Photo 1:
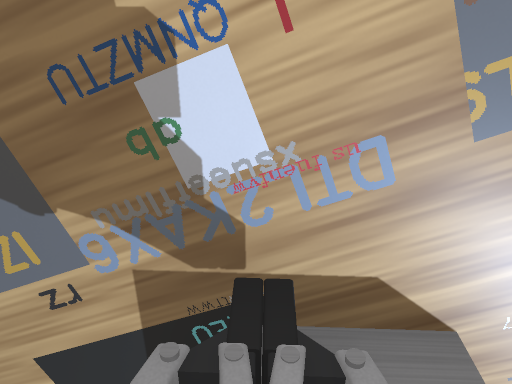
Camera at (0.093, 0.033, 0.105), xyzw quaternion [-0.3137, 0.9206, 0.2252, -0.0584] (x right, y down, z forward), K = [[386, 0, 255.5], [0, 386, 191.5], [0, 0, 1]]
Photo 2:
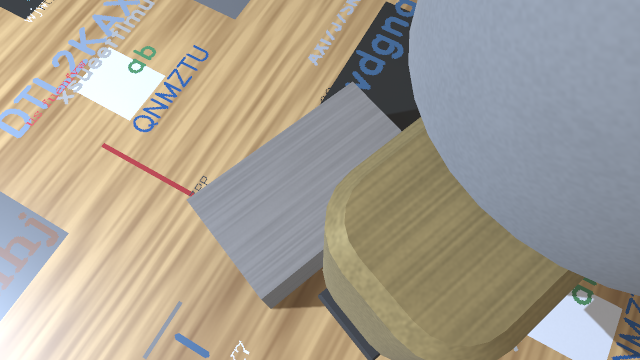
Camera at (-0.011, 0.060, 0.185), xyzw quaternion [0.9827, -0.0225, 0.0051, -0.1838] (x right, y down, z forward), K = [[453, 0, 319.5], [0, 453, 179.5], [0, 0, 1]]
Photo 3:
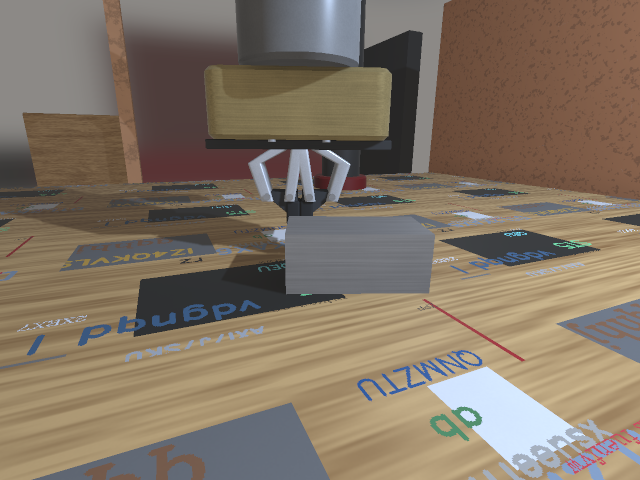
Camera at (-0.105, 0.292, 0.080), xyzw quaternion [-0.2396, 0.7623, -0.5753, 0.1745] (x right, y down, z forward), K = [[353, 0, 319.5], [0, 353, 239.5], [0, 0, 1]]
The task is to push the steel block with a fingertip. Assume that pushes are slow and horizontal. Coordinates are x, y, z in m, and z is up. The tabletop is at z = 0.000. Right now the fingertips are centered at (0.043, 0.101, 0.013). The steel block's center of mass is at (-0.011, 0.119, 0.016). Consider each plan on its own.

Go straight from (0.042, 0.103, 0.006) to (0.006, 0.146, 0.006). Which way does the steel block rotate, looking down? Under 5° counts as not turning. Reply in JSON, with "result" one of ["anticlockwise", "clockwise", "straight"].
{"result": "anticlockwise"}

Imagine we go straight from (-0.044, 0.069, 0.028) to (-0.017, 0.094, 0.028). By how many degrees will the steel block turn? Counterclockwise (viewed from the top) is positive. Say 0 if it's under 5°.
8

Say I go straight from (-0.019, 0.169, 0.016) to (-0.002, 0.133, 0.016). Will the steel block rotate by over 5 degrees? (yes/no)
yes

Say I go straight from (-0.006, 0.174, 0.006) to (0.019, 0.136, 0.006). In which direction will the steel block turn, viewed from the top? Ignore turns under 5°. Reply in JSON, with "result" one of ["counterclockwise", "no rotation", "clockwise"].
{"result": "clockwise"}

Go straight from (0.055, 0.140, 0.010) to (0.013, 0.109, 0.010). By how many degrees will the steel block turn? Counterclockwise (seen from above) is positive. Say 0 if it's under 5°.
-24

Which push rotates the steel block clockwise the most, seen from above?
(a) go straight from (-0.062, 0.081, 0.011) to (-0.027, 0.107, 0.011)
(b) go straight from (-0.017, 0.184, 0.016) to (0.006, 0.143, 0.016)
(b)

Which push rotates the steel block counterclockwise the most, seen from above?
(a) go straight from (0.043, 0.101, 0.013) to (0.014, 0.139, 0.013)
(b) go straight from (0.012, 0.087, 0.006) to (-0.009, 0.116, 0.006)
(a)
